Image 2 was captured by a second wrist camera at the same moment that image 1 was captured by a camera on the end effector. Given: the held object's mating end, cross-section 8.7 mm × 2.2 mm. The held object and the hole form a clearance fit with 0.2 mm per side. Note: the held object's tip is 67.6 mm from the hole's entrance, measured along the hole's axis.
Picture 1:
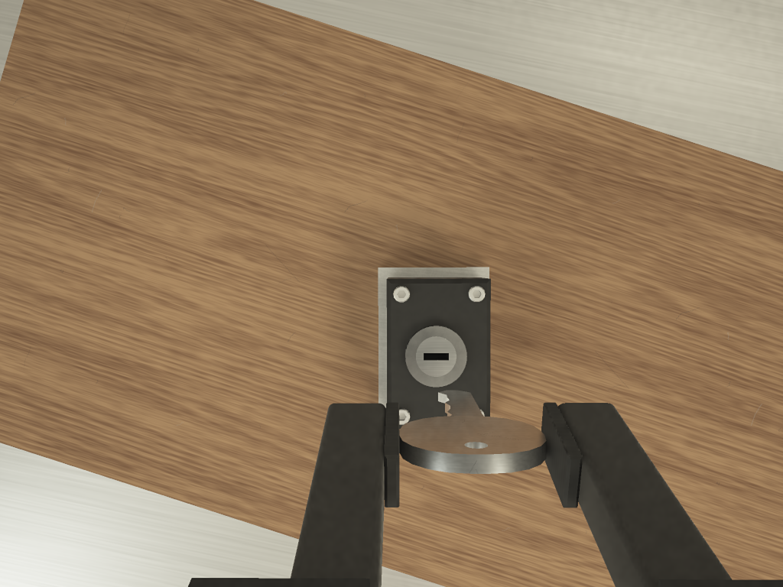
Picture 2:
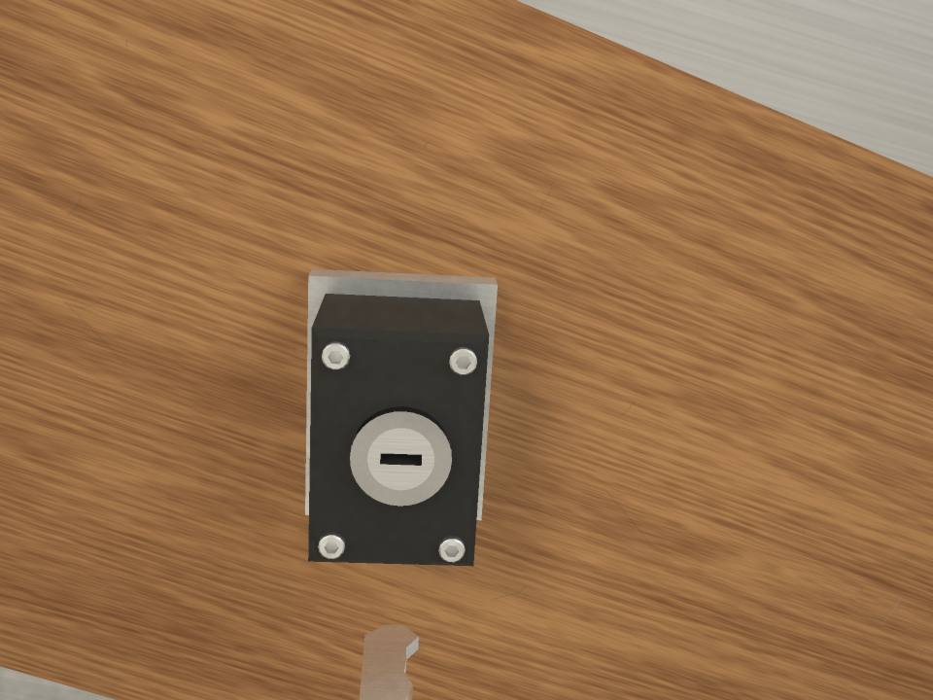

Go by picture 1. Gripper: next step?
It's lined up and straight, so push it straight in.
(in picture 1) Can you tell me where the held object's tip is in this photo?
(451, 394)
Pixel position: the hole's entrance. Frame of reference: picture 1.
(436, 356)
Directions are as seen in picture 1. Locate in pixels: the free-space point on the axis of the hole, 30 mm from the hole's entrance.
(441, 370)
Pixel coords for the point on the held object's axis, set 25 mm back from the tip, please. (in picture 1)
(461, 418)
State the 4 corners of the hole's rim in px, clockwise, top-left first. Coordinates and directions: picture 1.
(423, 353), (448, 353), (448, 360), (423, 360)
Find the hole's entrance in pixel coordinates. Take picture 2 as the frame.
(401, 459)
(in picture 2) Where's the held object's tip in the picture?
(394, 631)
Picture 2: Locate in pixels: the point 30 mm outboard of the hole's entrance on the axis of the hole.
(398, 520)
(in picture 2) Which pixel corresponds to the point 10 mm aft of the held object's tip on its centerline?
(393, 670)
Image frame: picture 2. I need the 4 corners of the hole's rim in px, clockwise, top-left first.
(380, 453), (422, 454), (421, 465), (380, 464)
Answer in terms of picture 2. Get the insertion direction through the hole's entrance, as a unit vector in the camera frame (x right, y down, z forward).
[-0.05, -0.28, 0.96]
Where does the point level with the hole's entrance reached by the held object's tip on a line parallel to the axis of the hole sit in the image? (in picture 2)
(401, 459)
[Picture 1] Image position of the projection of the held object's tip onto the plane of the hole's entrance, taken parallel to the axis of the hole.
(436, 356)
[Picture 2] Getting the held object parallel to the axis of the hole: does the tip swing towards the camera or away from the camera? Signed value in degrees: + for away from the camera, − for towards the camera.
0.0
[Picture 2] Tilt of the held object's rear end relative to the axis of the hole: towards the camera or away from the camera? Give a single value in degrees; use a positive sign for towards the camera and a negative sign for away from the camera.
0.0
